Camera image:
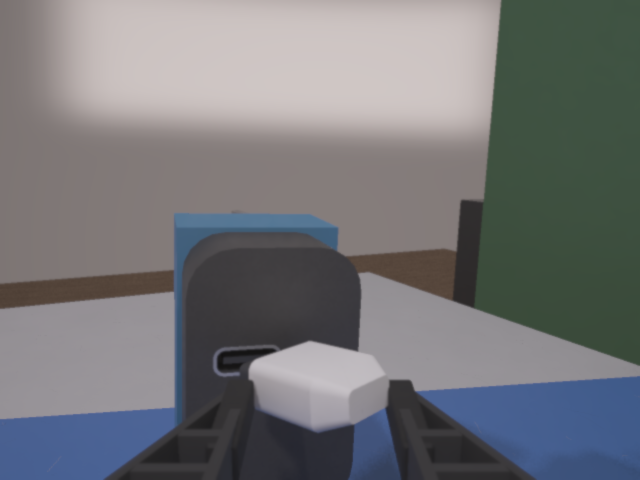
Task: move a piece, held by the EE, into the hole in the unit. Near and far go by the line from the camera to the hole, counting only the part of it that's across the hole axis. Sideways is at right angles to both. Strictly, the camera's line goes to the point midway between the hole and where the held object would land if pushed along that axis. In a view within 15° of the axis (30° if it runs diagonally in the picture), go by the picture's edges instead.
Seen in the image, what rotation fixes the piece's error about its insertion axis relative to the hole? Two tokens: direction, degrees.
clockwise 2.6
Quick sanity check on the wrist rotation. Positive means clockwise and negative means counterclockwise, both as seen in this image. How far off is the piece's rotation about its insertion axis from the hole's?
-2.6°
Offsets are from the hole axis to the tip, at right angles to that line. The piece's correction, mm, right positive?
-3 mm
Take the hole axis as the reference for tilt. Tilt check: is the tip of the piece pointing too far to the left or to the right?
left
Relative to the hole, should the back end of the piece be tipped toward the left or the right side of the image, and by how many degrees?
Toward the left side, 30.4 degrees
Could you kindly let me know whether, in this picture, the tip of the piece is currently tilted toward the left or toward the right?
The tip is tilted toward the left.
